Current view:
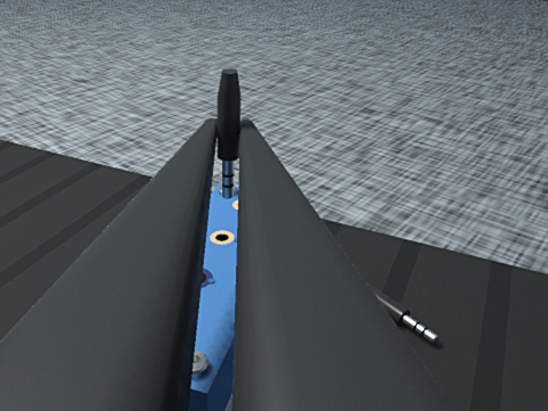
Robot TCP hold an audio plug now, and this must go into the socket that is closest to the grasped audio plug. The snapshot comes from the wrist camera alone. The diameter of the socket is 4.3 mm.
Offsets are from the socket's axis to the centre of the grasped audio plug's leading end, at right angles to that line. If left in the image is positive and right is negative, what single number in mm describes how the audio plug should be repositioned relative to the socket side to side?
+2.0 mm
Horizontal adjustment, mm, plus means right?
-2.0 mm
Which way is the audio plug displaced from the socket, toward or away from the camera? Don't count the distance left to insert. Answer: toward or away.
toward
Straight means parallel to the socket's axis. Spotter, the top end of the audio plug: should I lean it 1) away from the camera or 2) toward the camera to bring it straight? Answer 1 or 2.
1
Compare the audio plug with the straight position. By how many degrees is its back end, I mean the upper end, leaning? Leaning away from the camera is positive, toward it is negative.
-3°
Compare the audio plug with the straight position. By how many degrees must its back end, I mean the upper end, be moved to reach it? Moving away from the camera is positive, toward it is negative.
+3°
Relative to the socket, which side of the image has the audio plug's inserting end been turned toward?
Left
